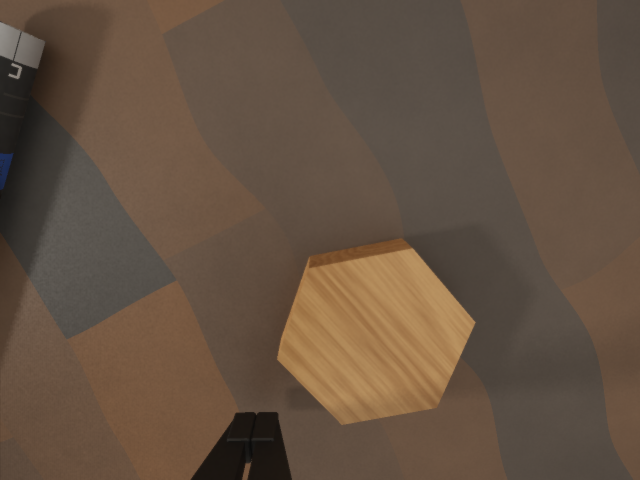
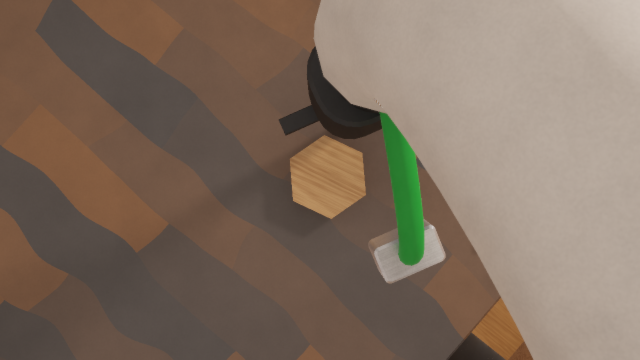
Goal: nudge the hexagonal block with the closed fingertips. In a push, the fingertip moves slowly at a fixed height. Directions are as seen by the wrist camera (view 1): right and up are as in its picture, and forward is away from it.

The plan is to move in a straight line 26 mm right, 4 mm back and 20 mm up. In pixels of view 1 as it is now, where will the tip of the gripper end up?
[330, 370]

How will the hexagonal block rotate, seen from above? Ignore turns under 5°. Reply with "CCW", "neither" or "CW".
neither
